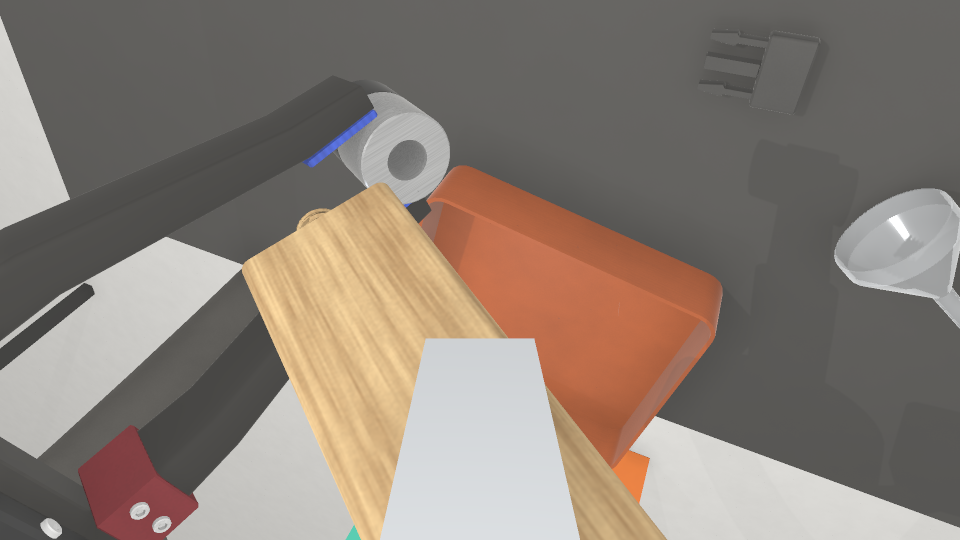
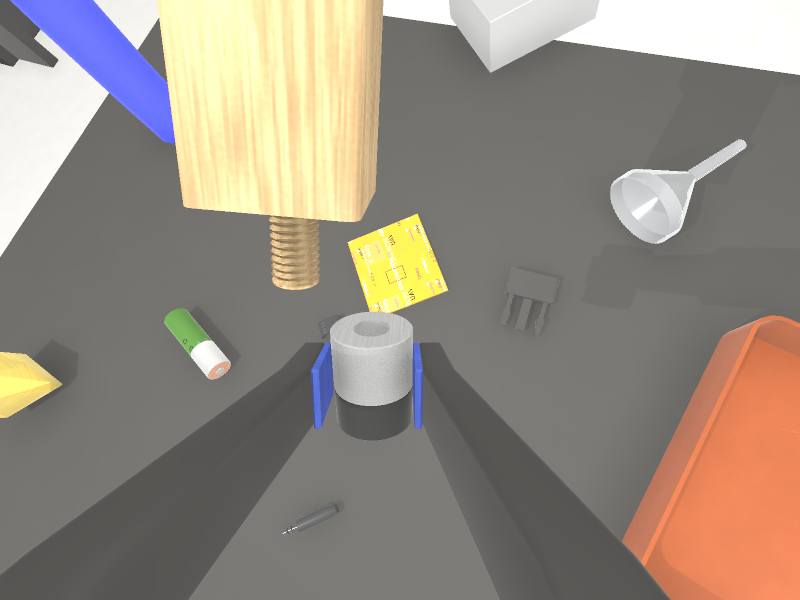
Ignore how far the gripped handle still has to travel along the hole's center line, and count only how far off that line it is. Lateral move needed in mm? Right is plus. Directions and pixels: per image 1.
31 mm
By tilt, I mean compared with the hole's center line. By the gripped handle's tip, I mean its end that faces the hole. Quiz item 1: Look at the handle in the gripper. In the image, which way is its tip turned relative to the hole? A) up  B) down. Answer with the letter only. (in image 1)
A
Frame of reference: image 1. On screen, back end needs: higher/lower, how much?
Higher, 5.6°
